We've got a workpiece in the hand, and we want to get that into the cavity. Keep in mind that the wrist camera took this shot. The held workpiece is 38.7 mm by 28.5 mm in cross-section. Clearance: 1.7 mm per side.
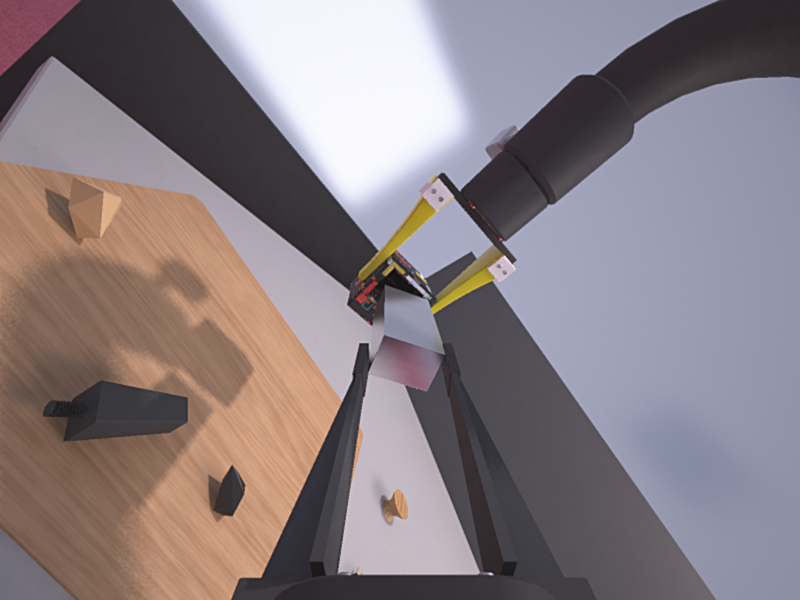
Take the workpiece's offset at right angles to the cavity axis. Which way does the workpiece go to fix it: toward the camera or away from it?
Toward the camera, 5.1 mm.

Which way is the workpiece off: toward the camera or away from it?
Away from the camera, 5.1 mm.

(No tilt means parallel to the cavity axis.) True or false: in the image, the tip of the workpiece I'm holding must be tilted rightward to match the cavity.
False

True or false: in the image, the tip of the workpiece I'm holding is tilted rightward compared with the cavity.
True

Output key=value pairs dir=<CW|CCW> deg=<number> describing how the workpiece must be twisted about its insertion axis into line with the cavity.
dir=CW deg=24

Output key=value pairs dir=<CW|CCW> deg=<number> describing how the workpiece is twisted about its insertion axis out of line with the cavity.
dir=CCW deg=24

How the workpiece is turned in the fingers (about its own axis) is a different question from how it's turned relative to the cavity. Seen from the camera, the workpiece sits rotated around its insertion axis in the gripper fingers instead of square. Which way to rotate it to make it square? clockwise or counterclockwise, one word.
counterclockwise
